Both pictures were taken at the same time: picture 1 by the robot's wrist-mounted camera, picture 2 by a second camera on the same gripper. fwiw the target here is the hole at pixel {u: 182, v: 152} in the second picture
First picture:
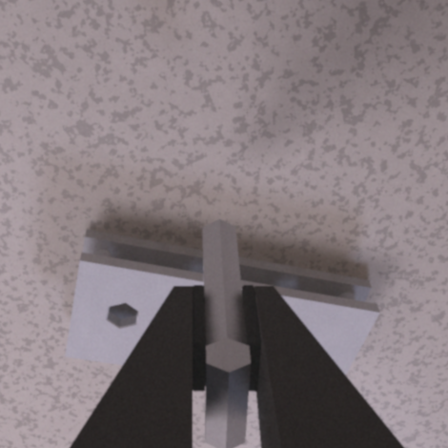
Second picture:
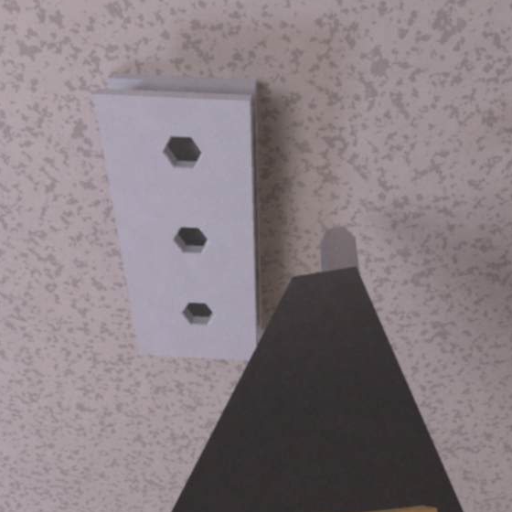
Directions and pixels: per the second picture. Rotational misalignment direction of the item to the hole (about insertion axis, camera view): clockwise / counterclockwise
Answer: counterclockwise
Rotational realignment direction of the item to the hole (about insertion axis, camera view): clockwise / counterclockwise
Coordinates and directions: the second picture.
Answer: clockwise
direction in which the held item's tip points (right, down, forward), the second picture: [0.00, -0.58, 0.81]
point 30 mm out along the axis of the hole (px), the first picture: (112, 402)
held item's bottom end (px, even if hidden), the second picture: (337, 239)
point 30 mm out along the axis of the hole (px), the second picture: (151, 220)
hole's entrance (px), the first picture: (122, 315)
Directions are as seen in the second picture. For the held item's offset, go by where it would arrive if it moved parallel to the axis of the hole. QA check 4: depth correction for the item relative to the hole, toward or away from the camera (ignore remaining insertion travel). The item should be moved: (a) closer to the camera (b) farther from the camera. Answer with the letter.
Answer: a
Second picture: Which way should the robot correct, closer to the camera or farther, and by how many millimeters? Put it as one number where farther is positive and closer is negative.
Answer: -9 mm
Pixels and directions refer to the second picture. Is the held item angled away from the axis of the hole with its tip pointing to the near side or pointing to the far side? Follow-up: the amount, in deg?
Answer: far side, 1.5°
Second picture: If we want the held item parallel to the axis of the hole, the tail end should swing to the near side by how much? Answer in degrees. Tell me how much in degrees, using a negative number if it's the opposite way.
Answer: -1.5
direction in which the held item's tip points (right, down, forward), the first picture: [0.00, -0.58, 0.81]
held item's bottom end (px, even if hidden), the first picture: (218, 233)
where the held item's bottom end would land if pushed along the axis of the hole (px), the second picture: (337, 221)
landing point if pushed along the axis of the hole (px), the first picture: (217, 213)
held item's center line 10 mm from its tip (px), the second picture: (339, 263)
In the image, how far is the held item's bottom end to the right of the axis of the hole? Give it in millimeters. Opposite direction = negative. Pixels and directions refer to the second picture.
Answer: 40
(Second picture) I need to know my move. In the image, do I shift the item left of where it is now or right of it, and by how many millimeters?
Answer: Left of it, 40 mm
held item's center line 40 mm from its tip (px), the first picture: (226, 353)
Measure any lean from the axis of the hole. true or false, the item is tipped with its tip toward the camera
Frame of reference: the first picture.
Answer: false
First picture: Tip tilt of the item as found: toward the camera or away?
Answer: As found, the tip is tilted 3.1° away from the camera.
